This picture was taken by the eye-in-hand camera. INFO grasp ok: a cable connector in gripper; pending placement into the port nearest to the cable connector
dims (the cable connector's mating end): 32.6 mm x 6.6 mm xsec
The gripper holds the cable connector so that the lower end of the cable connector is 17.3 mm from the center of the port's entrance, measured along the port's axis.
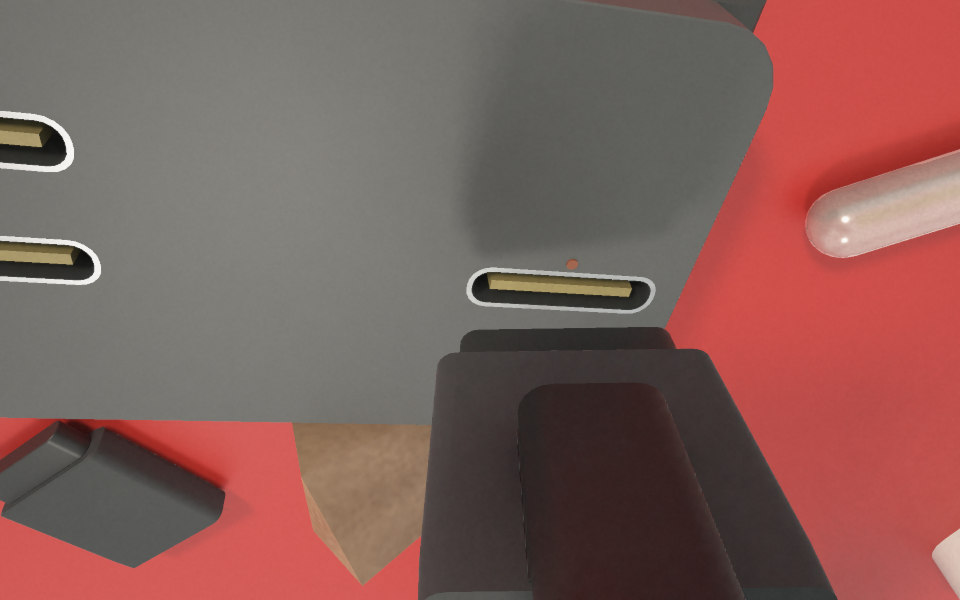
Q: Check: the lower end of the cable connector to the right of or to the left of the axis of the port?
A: Left
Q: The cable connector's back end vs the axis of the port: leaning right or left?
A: Left
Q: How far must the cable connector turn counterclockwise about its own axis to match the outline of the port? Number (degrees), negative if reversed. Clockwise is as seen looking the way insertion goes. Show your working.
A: Across its leading end, its midline runs from [460, 347] to [670, 344]
Matched to the port, that would run from [461, 331] to [666, 359]
So it's rolled about 10° counterclockwise
Answer: -10
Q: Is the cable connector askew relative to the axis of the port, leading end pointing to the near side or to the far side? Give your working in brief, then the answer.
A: Leading end at [565, 345]
10 mm back along its center line: [573, 383]
If it were straight, that would be at [580, 394]
The difference has a component of 10.7 px to the near side
At about 4.53 px/mm, that's 10.7 / 4.53 = 2.4 mm
Its back end leans asin(2.4 / 10) = 14° that way, so its leading end points to the far side
Answer: Far side
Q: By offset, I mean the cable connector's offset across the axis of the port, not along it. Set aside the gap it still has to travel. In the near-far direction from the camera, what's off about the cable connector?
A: It's too near the camera.
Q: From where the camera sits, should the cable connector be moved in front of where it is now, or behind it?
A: behind
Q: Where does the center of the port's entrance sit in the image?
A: [562, 291]
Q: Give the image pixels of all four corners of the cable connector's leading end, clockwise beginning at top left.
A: [460, 329], [672, 325], [667, 361], [461, 365]
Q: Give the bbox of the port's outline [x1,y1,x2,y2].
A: [469, 270, 654, 310]
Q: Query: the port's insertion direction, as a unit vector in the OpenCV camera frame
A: [-0.12, -0.65, 0.75]
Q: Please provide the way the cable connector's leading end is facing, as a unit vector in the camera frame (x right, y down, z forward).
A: [0.00, -0.48, 0.88]
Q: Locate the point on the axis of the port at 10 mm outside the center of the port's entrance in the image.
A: [575, 329]
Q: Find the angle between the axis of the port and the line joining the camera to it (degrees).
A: 42
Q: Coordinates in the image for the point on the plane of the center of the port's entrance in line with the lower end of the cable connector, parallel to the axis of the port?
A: [544, 275]
